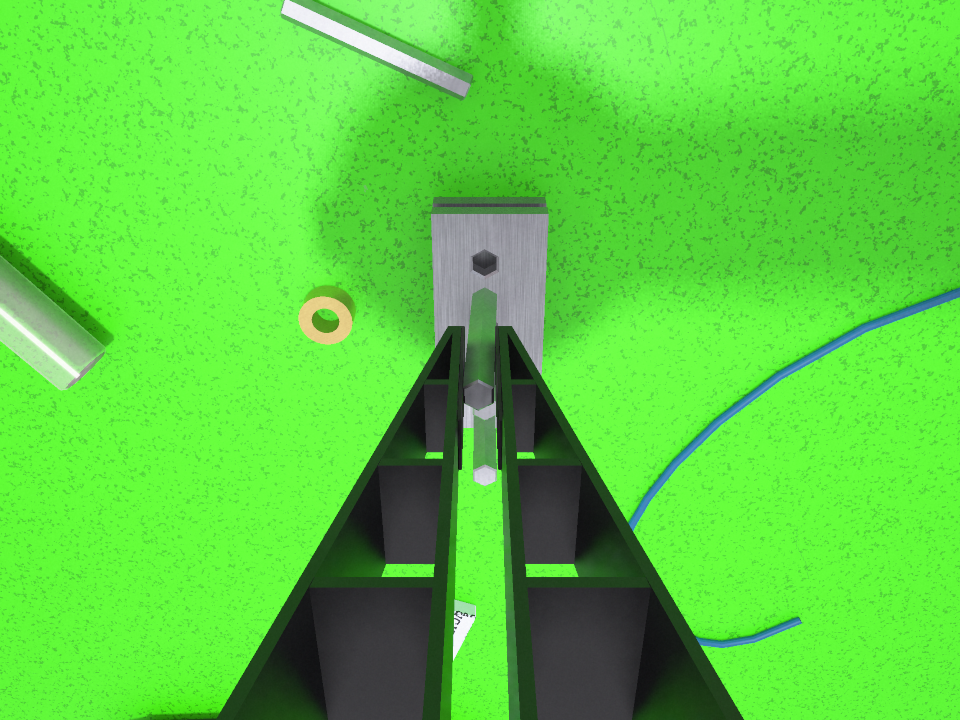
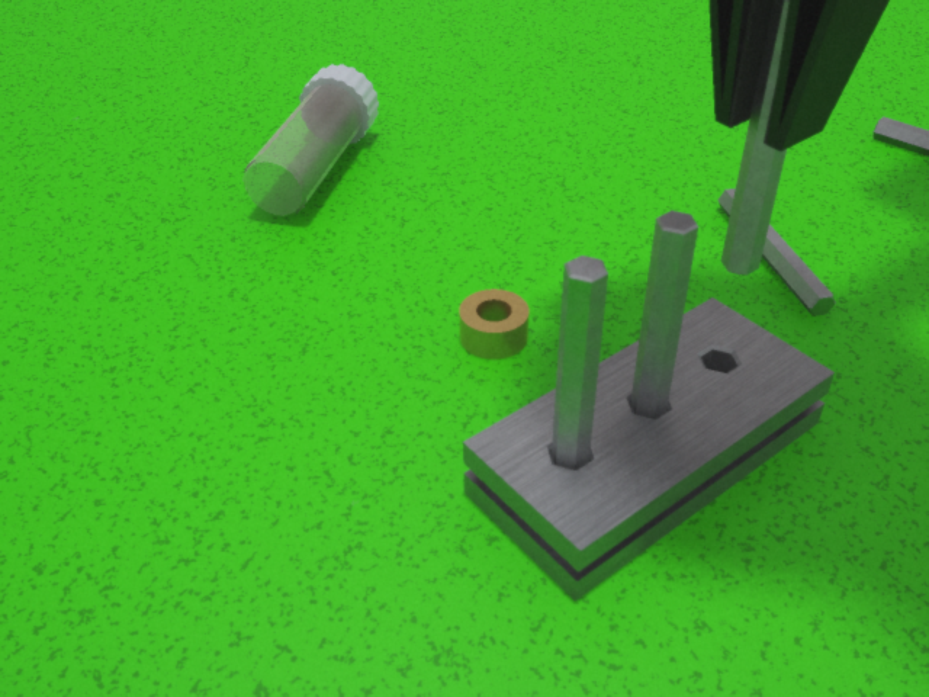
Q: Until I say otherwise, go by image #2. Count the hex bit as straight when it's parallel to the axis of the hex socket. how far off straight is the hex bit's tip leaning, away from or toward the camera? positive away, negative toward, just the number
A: -4°
